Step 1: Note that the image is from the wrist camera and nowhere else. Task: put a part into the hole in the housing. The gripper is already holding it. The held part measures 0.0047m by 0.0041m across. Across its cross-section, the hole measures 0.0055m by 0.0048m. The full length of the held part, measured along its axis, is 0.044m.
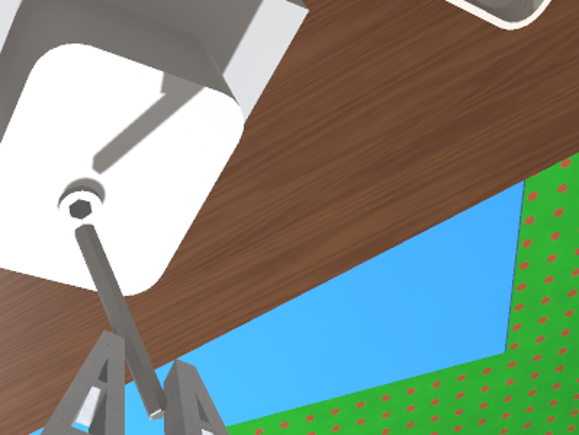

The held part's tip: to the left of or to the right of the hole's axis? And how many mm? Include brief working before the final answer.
Tip at (83, 229), hole at (80, 209)
Gap along the axis ≈ 7.7 mm
Pushed straight in, it lands at (78, 208)
Its miss has a component of 2.0 px to the left
Scale that way ≈ 4.67 px/mm
Offset = 2.0 / 4.67 = 0.4 mm
Answer: Left, 0.4 mm
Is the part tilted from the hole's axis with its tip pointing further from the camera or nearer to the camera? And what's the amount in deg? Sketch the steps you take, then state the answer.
If it were straight, the part would be seen about 36° from end-on
It's seen about 58° from end-on
Its tail end leans 58 - 36 = 22° further from the camera, so its tip points nearer to the camera
Answer: Nearer, 22 degrees
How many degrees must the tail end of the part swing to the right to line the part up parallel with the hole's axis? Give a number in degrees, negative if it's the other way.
-7
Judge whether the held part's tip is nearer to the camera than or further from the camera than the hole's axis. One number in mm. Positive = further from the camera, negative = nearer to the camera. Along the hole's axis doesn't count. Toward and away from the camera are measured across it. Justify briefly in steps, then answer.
Tip at (83, 229), hole at (80, 209)
Gap along the axis ≈ 7.7 mm
Pushed straight in, it lands at (78, 208)
Its miss has a component of 1.1 px nearer to the camera
Scale that way ≈ 3.84 px/mm
Offset = 1.1 / 3.84 = 0.3 mm
Answer: -0.3
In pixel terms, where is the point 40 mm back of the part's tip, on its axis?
(152, 396)
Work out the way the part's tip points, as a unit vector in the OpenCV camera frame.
[-0.35, -0.83, 0.45]
